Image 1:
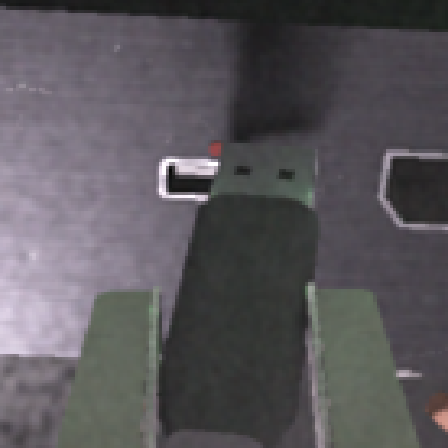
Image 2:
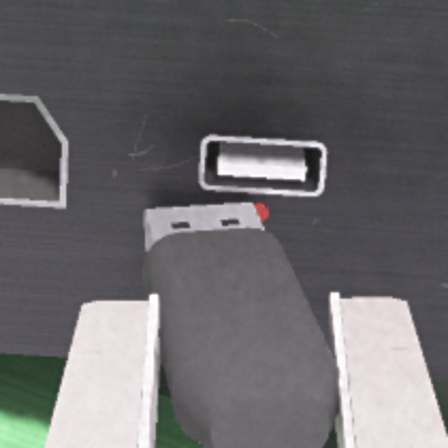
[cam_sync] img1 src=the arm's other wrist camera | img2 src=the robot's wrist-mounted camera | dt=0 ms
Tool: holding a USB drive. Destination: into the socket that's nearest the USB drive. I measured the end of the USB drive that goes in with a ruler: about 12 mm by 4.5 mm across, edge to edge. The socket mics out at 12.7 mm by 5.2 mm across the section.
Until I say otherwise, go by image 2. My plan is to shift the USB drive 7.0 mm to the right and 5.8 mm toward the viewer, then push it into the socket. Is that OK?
No. Tilt the USB drive's rear end 8° to the left, pivoting on its tip. Turn it 5° clockwise, as seen from its rear end. Then make that move, and guide it straight in.
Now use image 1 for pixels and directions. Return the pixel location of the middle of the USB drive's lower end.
(269, 158)
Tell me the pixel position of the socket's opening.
(214, 180)
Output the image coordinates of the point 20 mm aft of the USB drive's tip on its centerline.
(249, 267)
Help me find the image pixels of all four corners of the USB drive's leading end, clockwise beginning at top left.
(221, 140), (318, 147), (317, 176), (222, 168)
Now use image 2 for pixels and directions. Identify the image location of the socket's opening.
(262, 166)
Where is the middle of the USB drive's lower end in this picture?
(199, 224)
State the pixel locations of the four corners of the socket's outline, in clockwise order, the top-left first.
(206, 139), (322, 147), (318, 192), (203, 184)
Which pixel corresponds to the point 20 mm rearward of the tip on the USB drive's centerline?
(224, 298)
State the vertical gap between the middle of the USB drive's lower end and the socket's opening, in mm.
2.7
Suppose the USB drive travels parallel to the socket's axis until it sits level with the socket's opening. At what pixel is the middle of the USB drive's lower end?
(199, 215)
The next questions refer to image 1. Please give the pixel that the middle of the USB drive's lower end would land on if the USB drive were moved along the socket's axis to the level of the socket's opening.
(269, 145)
